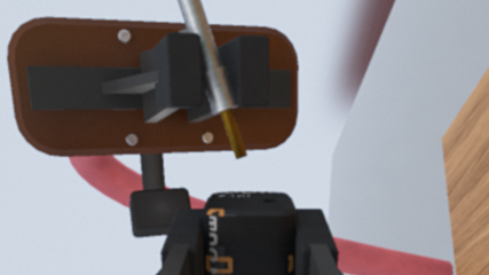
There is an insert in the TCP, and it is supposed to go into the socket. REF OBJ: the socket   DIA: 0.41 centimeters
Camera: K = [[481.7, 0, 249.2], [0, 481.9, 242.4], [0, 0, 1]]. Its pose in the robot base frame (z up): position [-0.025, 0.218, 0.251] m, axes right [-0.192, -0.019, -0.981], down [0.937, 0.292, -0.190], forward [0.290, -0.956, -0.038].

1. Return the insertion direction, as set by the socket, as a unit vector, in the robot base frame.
[0.98, 0.00, -0.19]

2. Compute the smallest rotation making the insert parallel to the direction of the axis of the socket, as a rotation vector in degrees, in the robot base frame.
[-1, -19, -4]

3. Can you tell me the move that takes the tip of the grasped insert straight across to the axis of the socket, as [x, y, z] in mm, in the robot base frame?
[-1.6, 3.4, -8.0]

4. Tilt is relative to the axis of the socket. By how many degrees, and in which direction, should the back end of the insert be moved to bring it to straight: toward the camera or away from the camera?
4°, toward the camera

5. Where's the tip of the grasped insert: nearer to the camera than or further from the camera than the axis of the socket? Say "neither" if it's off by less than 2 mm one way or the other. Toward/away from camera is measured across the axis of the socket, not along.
further

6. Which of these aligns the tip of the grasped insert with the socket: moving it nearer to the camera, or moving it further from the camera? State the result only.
nearer

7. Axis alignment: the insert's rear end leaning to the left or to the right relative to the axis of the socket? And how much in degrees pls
left, 19°

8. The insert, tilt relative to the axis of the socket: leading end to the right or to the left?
right

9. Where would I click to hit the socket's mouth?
(270, 200)

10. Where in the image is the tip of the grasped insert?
(241, 157)

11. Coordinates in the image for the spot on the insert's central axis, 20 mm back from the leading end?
(218, 88)

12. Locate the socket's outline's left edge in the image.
(263, 200)

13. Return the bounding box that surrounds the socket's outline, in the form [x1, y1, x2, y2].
[263, 199, 277, 202]

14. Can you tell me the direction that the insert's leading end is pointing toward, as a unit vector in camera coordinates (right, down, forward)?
[0.32, 0.92, 0.21]

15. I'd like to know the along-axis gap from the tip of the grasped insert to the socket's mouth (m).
0.0118 m

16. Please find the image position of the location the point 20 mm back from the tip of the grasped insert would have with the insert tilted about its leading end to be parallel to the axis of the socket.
(241, 83)

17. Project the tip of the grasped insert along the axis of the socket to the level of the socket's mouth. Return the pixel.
(242, 198)
